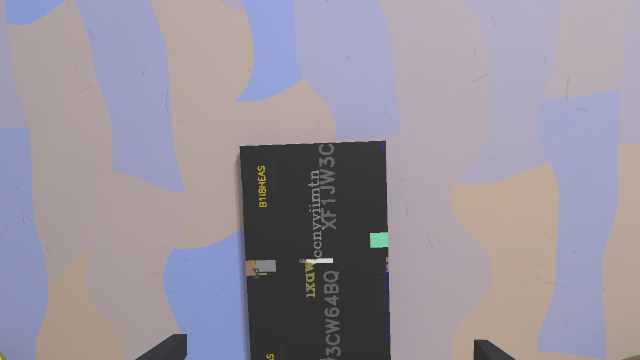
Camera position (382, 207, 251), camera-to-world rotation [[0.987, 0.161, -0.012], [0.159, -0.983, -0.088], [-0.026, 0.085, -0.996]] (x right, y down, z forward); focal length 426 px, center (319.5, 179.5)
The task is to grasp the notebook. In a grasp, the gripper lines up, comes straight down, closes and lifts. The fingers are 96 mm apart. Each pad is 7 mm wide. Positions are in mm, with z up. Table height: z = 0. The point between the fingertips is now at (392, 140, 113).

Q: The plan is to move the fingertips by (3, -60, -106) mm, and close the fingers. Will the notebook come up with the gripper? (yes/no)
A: yes
